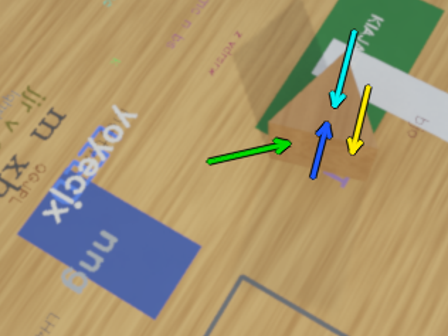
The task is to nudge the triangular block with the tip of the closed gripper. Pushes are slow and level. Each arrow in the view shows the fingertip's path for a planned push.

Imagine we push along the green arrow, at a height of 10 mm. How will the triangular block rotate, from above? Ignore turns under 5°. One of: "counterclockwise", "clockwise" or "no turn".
no turn
